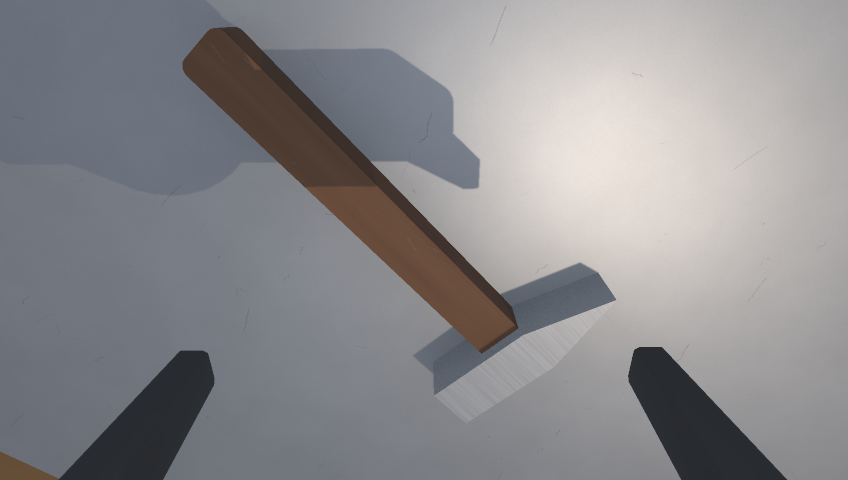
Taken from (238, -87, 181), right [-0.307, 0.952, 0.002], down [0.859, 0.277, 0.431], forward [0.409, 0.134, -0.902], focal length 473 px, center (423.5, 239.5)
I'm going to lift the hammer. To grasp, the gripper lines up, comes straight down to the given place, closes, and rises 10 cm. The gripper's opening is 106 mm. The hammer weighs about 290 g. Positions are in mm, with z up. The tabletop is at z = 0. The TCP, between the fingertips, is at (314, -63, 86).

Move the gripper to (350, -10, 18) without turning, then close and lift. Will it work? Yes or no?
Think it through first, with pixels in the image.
Open fingertips: (390, 352) and (637, 350)
Their height above the table: 18 mm
Way in: clear.
The fingers overlap it by 4 mm from their tips.
They meet a corner or a slope.
That's too steep for friction to hold.
Answer: No

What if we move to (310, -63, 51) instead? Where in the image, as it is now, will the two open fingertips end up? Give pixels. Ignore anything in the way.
(258, 281) and (592, 279)

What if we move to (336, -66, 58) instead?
(229, 355) and (554, 353)

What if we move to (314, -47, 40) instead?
(312, 287) and (619, 285)

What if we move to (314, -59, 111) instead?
(182, 448) and (692, 445)

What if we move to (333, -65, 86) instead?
(195, 416) and (590, 413)

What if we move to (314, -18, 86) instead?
(381, 407) and (781, 404)

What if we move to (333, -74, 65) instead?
(193, 357) and (539, 354)
